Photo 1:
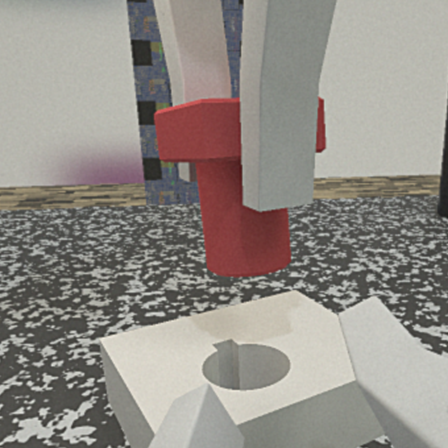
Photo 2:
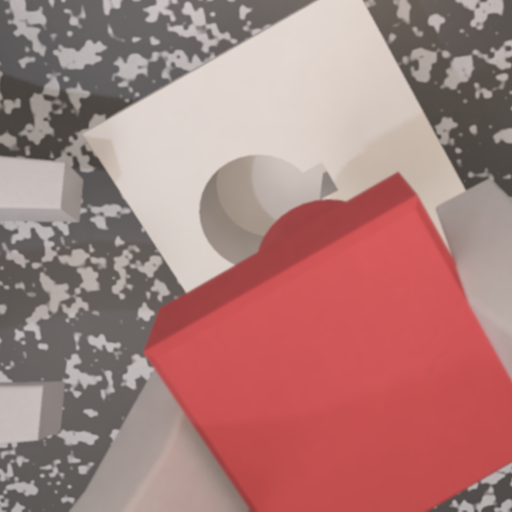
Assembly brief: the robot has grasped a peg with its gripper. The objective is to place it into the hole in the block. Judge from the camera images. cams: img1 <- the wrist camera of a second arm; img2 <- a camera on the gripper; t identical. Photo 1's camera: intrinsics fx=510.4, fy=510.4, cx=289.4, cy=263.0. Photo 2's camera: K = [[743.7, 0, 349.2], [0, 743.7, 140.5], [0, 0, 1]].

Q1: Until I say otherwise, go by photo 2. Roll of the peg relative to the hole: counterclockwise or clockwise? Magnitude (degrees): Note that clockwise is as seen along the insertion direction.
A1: 0 degrees
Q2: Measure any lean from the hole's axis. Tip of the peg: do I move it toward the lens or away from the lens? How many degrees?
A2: Toward the lens, 5°
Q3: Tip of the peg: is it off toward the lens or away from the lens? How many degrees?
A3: Away from the lens, 5°
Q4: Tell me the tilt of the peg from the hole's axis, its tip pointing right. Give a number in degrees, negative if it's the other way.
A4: -5
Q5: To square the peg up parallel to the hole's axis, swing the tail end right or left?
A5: Left
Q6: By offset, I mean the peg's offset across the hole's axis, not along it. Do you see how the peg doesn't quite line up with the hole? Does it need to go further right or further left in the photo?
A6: It needs to go further left.
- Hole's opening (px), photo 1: [246, 365]
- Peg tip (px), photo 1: [249, 266]
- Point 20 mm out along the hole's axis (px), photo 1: [244, 297]
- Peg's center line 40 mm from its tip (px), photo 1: [236, 119]
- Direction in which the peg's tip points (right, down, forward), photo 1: [0.07, 0.97, 0.24]
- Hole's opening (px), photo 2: [260, 213]
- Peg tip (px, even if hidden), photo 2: [326, 266]
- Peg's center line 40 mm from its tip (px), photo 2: [354, 384]
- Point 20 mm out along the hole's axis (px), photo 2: [246, 251]
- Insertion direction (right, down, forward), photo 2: [0.00, -0.23, 0.97]
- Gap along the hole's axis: 23.3 mm
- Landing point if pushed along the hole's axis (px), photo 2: [330, 220]
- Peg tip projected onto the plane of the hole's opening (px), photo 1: [252, 340]
